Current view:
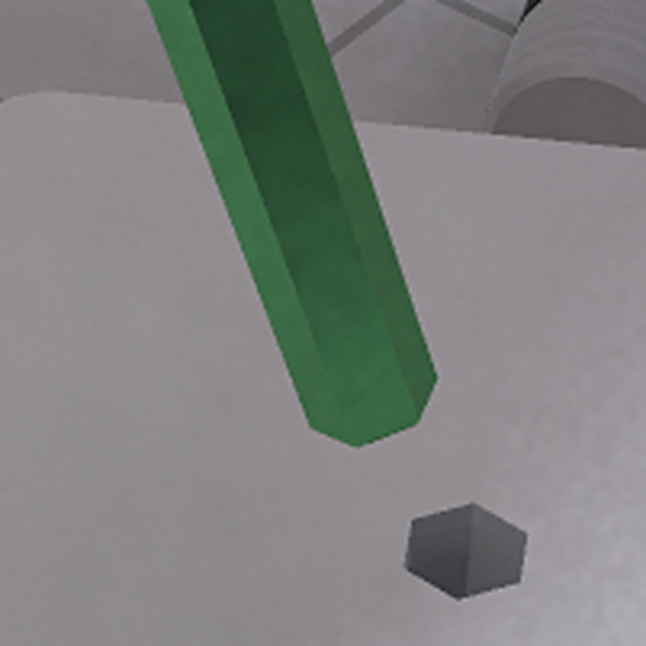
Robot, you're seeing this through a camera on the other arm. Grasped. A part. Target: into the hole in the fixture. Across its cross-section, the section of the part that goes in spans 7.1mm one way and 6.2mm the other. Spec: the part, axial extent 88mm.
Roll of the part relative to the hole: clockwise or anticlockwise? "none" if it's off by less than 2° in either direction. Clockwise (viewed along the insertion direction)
Clockwise
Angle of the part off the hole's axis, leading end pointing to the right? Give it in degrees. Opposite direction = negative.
19
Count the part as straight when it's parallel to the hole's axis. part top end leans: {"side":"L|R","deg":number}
{"side":"L","deg":19}
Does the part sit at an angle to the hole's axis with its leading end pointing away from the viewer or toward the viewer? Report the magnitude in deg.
Toward, 7°
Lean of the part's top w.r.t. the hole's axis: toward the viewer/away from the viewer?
Away
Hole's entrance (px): (465, 550)
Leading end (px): (376, 410)
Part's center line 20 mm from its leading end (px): (257, 77)
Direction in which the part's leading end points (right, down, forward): [0.34, 0.68, 0.65]
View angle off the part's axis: 56°
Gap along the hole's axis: 10.3 mm
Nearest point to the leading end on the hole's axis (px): (478, 415)
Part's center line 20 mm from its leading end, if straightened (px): (392, 92)
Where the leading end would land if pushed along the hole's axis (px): (369, 544)
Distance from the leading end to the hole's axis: 5.4 mm
